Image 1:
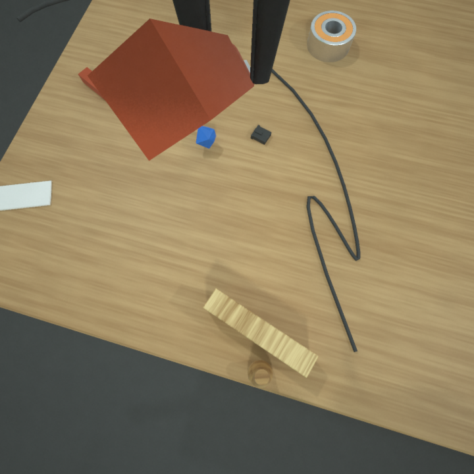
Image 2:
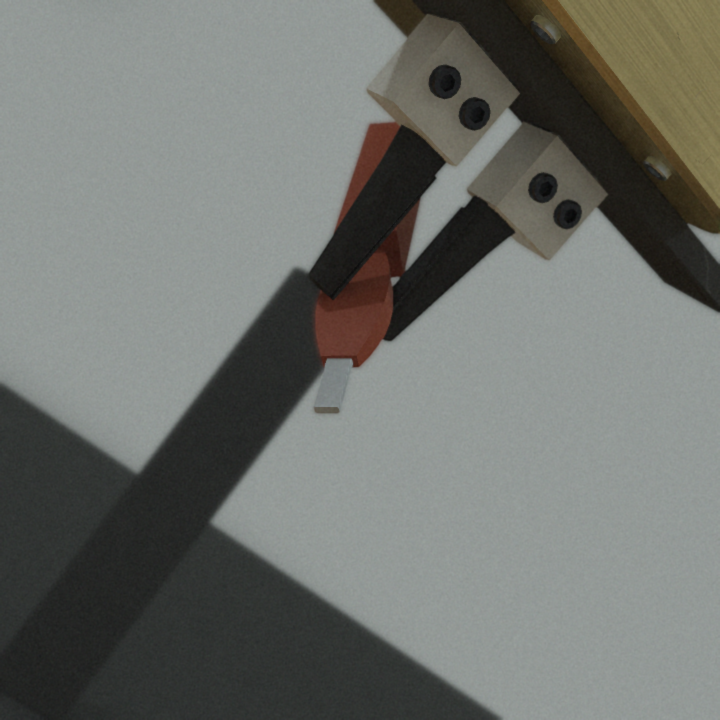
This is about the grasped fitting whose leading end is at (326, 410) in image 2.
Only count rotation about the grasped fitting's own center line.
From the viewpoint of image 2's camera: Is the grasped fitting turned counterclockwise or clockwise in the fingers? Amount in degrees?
31° clockwise
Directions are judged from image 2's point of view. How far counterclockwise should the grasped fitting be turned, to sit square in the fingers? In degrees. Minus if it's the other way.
31
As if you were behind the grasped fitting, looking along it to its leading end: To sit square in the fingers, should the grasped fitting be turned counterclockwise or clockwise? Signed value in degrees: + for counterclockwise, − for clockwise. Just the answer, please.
-31
